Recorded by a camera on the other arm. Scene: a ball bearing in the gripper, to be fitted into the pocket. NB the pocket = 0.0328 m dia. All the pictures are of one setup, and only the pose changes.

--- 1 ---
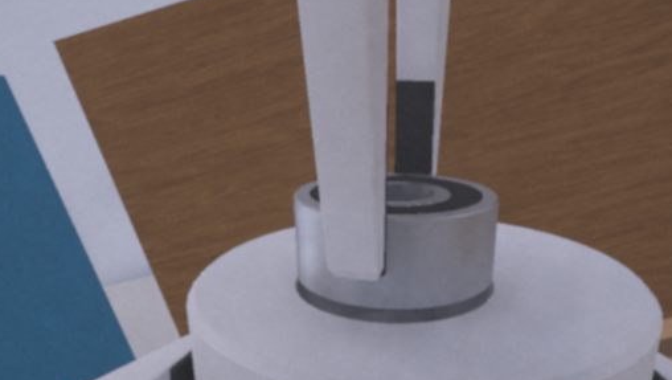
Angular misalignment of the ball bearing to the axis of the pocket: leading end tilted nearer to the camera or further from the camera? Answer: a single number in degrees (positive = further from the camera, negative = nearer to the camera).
0

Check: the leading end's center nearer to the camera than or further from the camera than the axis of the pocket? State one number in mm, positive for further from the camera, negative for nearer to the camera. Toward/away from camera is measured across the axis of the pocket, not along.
0.0

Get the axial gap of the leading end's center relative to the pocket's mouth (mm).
2.0 mm

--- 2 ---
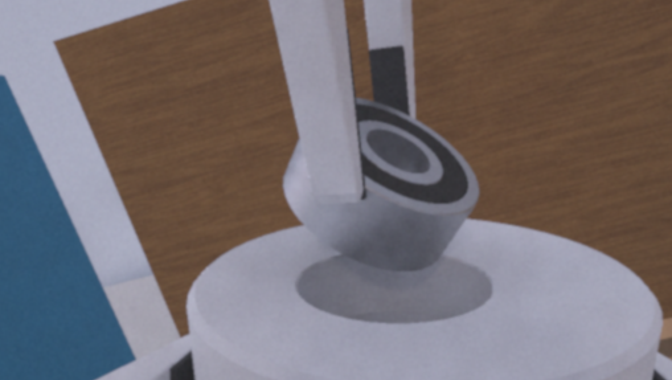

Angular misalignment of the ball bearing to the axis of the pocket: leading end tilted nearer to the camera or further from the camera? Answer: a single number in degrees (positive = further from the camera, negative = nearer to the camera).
20

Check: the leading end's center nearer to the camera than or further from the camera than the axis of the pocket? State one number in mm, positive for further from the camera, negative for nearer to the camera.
13.5

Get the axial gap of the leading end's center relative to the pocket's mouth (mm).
9.0 mm

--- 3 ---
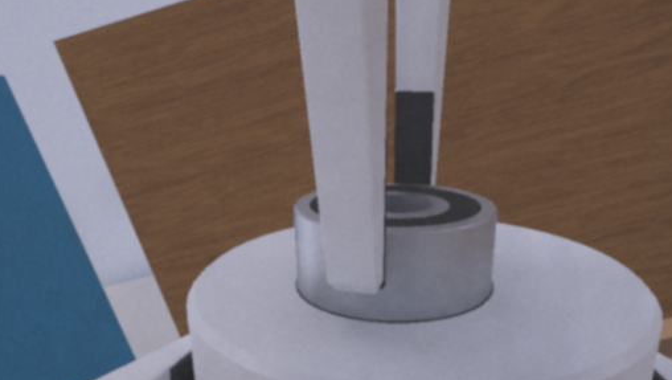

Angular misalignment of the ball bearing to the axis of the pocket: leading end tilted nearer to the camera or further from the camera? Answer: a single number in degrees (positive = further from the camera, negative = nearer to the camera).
0

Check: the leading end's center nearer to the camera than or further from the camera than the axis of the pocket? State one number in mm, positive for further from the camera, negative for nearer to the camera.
0.0

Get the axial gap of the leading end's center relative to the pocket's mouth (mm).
0.2 mm

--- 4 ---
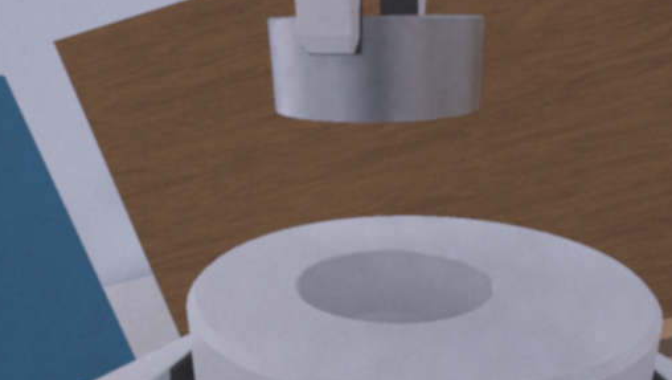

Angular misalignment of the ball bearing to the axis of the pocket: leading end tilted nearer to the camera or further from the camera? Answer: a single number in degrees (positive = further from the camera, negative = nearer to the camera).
3

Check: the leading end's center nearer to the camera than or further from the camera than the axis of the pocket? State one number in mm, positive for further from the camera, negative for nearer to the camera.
5.2

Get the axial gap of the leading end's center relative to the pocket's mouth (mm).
28.0 mm

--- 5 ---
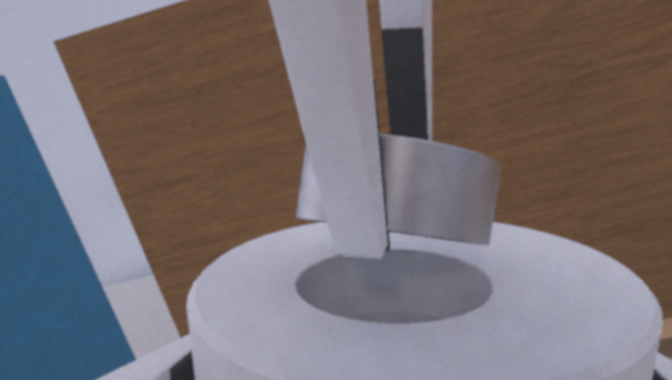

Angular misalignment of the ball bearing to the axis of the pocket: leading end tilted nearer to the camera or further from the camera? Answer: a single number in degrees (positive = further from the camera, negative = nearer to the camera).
-17

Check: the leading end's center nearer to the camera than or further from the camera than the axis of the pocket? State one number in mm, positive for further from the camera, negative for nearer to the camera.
2.4

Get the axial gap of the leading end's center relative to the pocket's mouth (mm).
7.8 mm
